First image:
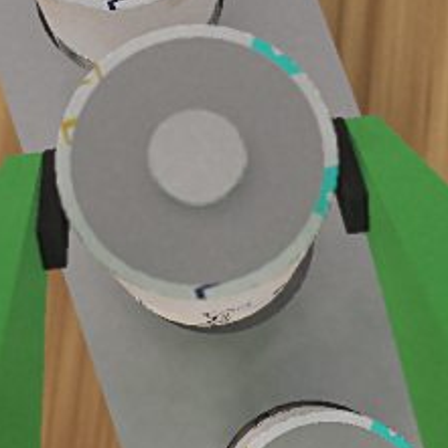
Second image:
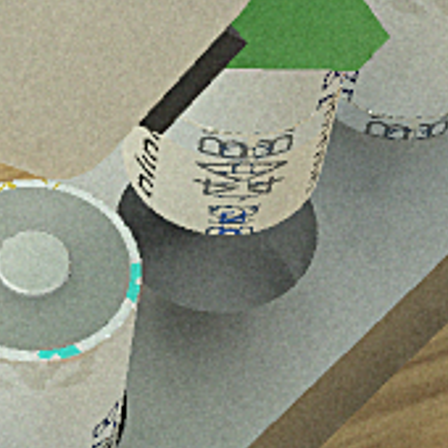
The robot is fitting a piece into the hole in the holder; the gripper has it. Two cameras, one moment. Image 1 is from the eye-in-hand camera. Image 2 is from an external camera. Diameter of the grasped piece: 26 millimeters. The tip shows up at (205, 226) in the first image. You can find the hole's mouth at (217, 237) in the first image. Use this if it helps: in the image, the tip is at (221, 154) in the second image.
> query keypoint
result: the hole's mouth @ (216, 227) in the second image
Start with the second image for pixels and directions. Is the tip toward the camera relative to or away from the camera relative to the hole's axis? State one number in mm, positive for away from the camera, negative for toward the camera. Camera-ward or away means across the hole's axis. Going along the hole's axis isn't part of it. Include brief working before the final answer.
Tip at (221, 154), hole at (216, 227)
Gap along the axis ≈ 14.7 mm
Pushed straight in, it lands at (209, 219)
Its miss has a component of 5.9 px away from the camera
Scale that way ≈ 6.07 px/mm
Offset = 5.9 / 6.07 = 1.0 mm
So: 1.0
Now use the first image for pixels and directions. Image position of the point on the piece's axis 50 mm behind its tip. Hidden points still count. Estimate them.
(197, 158)
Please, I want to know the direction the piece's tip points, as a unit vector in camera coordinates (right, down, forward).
[-0.07, 0.18, 0.98]
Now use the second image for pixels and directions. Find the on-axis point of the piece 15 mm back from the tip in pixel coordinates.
(235, 81)
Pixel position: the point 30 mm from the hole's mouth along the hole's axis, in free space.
(243, 88)
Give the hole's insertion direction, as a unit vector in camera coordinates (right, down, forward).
[0.02, 0.43, 0.90]
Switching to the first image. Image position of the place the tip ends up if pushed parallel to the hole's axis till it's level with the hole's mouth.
(207, 239)
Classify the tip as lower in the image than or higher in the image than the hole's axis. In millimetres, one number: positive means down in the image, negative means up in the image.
0.3
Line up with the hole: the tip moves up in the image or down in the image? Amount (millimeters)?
Up, 0.3 mm
